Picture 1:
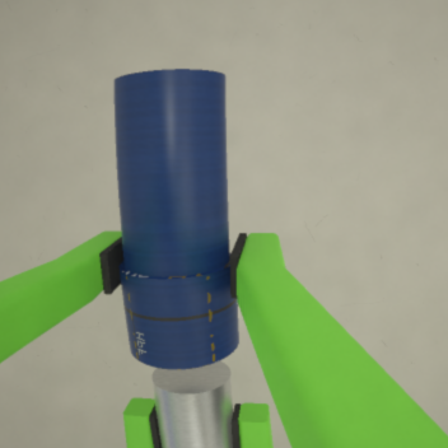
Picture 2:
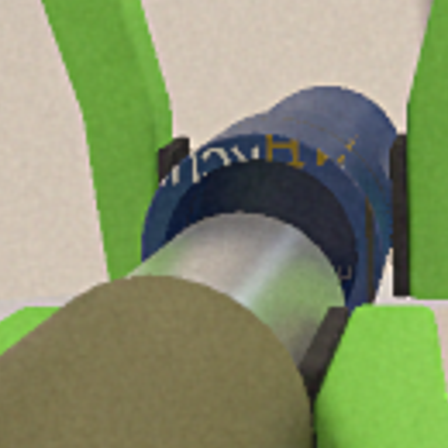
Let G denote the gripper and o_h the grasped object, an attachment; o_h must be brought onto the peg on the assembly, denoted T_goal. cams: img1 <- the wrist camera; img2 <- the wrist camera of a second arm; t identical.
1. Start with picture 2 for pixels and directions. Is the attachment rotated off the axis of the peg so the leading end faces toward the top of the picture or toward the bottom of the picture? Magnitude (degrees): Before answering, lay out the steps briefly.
Leading end at [259, 256]
50 mm back along its center line: [314, 178]
If it were straight, that would be at [318, 189]
The difference has a component of 11.1 px toward the top of the picture
At about 6.39 px/mm, that's 11.1 / 6.39 = 1.7 mm
Its back end leans asin(1.7 / 50) = 2° that way, so its leading end points toward the bottom of the picture
=> 2° down

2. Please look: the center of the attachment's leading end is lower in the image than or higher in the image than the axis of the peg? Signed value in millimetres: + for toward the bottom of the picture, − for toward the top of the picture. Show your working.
Leading end at [259, 256], peg at [243, 314]
Gap along the axis ≈ 11.0 mm
Pushed straight on, it lands at [240, 278]
Its miss has a component of 35.9 px toward the top of the picture
Scale that way ≈ 9.18 px/mm
Offset = 35.9 / 9.18 = 3.9 mm
=> -3.9

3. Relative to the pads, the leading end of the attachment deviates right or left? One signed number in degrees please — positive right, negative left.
+2

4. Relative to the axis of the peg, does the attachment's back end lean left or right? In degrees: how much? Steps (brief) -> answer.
Leading end at [259, 256]
50 mm back along its center line: [314, 178]
If it were straight, that would be at [318, 189]
The difference has a component of 3.2 px left
At about 6.41 px/mm, that's 3.2 / 6.41 = 0.5 mm
Its back end leans asin(0.5 / 50) = 1° that way, so its leading end points right
=> 1° left
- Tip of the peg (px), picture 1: [191, 373]
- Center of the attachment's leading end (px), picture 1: [184, 343]
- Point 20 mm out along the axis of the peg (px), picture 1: [185, 305]
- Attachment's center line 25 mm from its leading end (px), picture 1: [176, 248]
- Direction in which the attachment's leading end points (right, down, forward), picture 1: [0.01, 0.96, 0.29]
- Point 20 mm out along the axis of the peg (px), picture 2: [275, 272]
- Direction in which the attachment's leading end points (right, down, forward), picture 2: [0.01, 0.34, -0.94]
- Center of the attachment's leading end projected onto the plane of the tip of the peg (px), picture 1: [187, 380]
